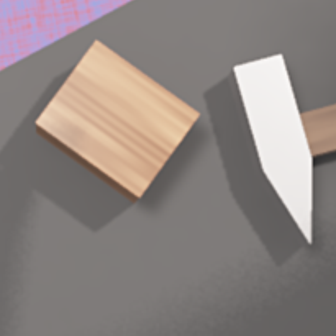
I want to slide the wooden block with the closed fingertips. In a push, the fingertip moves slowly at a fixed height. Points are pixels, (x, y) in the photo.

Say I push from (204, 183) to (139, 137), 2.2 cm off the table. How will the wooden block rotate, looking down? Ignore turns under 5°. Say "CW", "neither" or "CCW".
neither

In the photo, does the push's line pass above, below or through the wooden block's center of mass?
Through it

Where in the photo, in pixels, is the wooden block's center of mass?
(115, 123)

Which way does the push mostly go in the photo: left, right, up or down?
left
